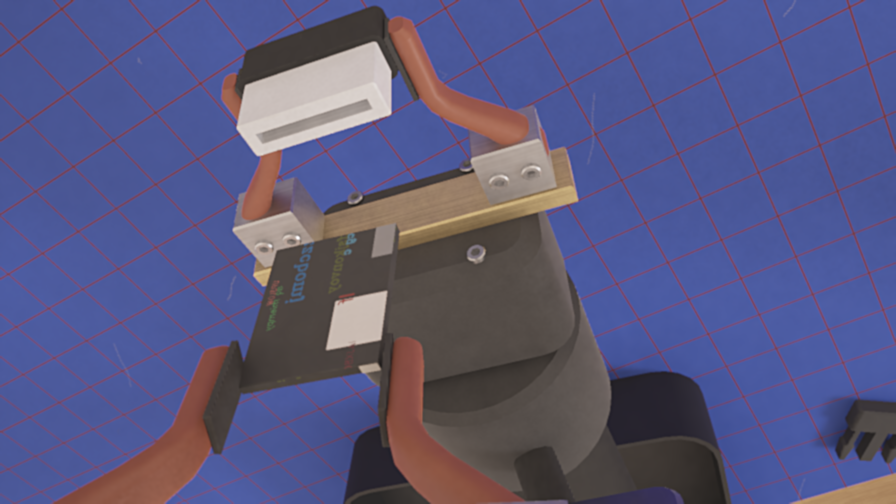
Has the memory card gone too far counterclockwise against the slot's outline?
No
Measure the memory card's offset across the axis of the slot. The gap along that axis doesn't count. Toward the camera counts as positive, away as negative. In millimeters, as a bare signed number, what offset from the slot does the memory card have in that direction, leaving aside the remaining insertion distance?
-5.5
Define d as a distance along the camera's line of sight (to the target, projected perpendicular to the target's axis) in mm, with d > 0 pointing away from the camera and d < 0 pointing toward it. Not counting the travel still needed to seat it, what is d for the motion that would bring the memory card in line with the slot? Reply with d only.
-5.5
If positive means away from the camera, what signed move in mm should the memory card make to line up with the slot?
-5.5 mm
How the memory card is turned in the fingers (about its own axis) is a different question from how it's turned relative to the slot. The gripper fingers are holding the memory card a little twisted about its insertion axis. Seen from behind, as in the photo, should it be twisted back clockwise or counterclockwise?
Clockwise
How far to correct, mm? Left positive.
6.4 mm
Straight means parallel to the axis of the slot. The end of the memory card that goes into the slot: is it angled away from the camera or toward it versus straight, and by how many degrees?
Away from the camera, 6°
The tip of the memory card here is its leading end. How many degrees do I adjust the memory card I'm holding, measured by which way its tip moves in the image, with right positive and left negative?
-6°
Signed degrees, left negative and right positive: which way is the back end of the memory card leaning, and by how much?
-6°
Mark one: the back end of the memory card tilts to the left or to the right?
left
